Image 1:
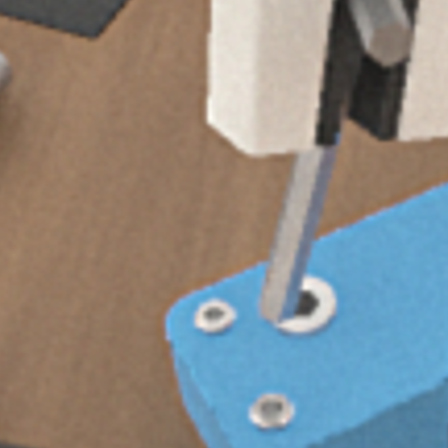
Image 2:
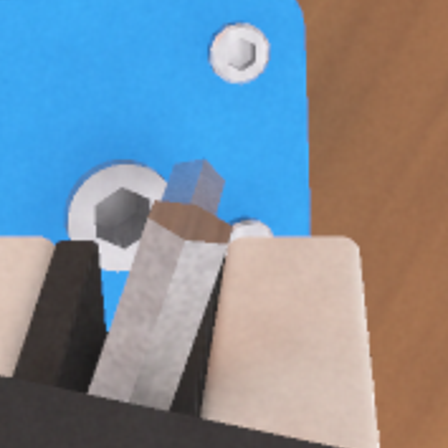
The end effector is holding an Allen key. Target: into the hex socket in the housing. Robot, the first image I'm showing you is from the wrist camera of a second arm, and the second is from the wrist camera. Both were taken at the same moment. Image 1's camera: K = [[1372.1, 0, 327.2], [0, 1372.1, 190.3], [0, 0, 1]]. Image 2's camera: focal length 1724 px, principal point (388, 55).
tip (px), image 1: (275, 313)
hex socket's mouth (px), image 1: (300, 303)
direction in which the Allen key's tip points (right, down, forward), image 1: [-0.22, 0.82, 0.53]
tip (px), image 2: (195, 184)
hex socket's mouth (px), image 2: (123, 218)
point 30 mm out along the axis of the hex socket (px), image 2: (228, 356)
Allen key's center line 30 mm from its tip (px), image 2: (133, 375)
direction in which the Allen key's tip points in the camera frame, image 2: [0.01, -0.28, 0.96]
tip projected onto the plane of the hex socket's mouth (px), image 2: (180, 169)
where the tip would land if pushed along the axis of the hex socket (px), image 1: (278, 337)

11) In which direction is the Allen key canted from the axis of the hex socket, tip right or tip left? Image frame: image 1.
left

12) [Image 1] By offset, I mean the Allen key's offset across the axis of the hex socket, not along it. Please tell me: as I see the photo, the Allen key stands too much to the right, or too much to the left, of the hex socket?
Too much to the left

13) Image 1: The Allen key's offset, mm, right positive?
-3.0 mm

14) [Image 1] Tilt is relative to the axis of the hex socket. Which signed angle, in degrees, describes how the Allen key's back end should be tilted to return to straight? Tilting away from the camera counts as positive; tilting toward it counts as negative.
-12°

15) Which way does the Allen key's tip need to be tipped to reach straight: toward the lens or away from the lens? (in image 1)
Away from the lens, by 12°.

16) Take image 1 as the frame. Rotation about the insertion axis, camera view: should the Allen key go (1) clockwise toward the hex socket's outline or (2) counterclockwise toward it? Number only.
2

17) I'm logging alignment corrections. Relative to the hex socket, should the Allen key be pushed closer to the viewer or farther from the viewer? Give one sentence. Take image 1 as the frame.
It should be pushed farther from the viewer.

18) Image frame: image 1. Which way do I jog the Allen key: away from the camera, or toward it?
away

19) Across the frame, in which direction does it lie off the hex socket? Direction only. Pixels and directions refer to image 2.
right

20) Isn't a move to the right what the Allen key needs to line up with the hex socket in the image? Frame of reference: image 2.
No
